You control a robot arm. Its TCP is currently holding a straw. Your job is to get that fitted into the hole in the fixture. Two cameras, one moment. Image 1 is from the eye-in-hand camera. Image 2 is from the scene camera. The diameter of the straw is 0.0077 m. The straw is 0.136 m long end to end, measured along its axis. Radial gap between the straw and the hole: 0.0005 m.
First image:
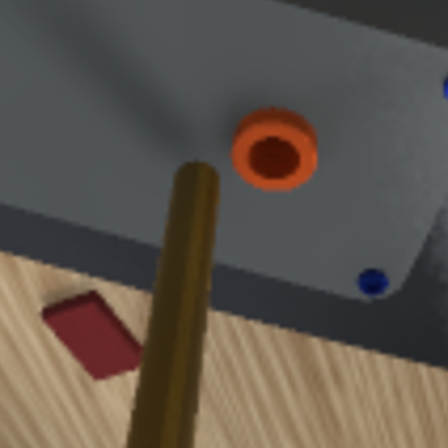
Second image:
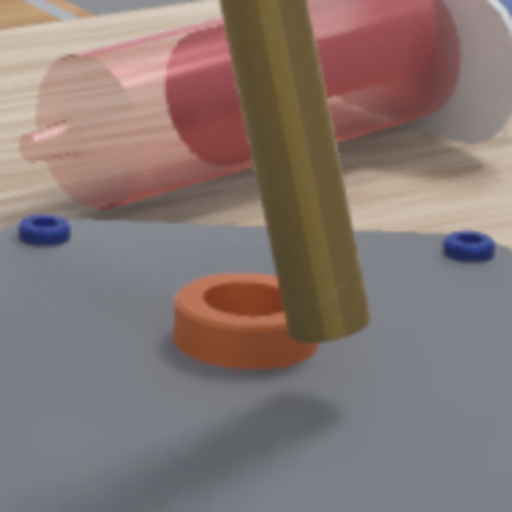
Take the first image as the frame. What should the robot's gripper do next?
Swing the straw's back end 2.4° left and 13.8° away from the camera, pivoting on its tip. Move the straw 11.5 mm right and 5.8 mm toward the camera. Then guide it straight in.
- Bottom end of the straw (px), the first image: (196, 182)
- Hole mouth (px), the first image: (273, 158)
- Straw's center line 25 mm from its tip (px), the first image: (186, 257)
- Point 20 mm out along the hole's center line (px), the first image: (262, 241)
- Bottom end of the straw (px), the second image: (329, 325)
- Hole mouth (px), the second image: (247, 298)
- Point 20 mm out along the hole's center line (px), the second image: (258, 98)
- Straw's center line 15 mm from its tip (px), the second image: (298, 172)
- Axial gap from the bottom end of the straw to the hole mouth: 2.2 mm
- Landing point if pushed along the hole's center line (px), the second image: (328, 347)
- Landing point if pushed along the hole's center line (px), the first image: (198, 174)
